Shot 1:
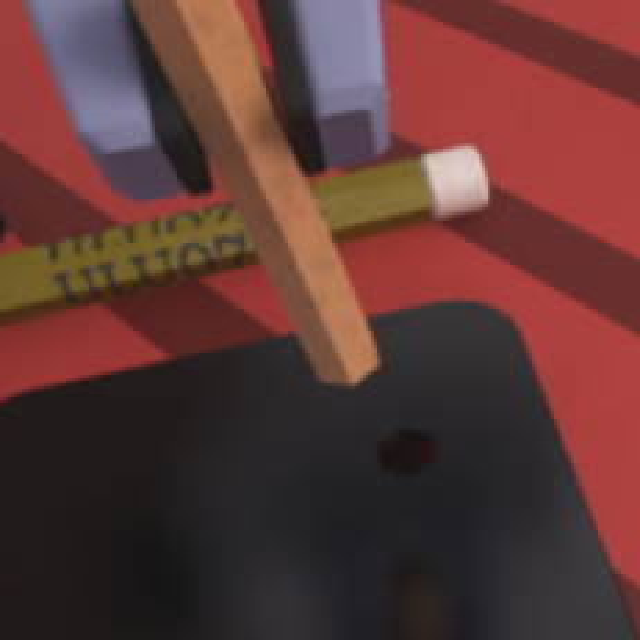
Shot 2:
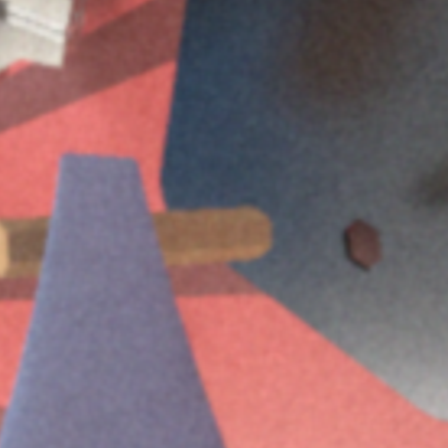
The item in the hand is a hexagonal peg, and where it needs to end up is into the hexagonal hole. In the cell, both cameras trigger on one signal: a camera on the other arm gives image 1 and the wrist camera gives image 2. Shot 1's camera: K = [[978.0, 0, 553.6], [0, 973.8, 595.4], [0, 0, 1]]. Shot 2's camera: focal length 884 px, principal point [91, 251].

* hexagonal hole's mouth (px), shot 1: [406, 451]
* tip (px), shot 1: [347, 362]
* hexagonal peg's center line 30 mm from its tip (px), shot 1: [236, 116]
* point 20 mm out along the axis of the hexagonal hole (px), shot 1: [375, 329]
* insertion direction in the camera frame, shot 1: [0.05, 0.57, 0.82]
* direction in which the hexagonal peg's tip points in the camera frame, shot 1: [0.13, 0.49, 0.86]
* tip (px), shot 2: [257, 233]
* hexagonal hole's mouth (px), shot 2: [361, 244]
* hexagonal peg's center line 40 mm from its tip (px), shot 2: [18, 247]
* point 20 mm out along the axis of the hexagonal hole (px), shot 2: [270, 268]
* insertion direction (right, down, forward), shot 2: [0.84, -0.18, 0.51]
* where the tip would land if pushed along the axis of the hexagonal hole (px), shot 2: [348, 212]
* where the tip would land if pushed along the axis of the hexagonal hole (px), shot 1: [383, 481]
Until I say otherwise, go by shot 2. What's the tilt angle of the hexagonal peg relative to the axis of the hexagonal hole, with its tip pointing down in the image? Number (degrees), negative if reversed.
+7
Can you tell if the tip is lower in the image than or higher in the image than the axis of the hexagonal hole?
higher
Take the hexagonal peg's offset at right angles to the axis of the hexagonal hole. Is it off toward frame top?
Yes
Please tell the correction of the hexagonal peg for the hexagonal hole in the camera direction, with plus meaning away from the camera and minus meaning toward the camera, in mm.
-1.1 mm
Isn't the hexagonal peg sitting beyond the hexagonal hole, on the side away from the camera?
Yes
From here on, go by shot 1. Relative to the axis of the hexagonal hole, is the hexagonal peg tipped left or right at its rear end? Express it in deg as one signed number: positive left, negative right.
+6
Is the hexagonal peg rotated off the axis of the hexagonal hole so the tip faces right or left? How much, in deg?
right, 6°
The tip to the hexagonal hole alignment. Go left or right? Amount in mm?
right, 3.9 mm
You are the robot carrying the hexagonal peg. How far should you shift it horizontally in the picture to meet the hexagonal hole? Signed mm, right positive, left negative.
+3.9 mm
